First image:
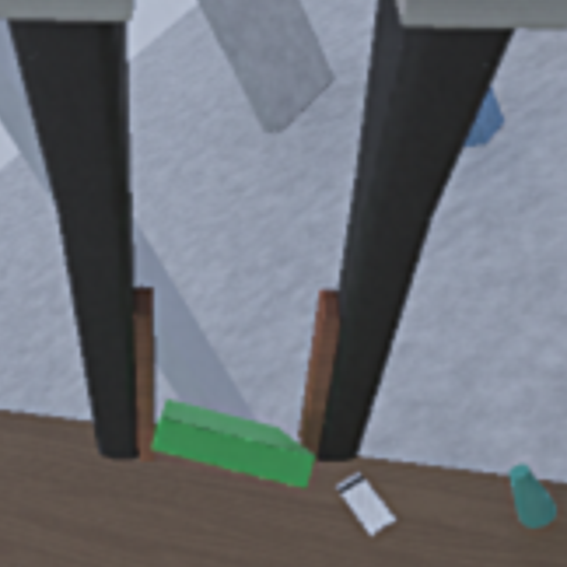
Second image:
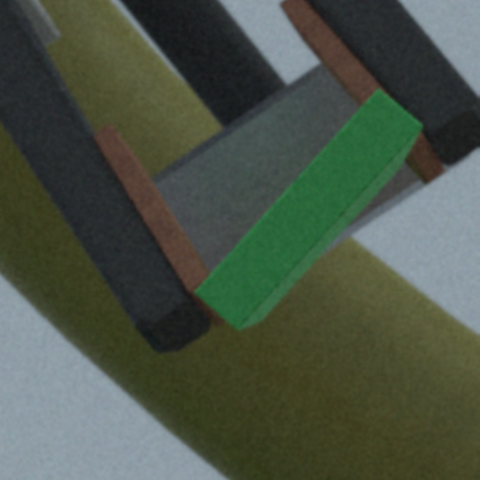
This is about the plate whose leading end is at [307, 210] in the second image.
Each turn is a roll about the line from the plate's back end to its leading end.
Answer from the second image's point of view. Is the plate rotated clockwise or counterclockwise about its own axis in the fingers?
counterclockwise
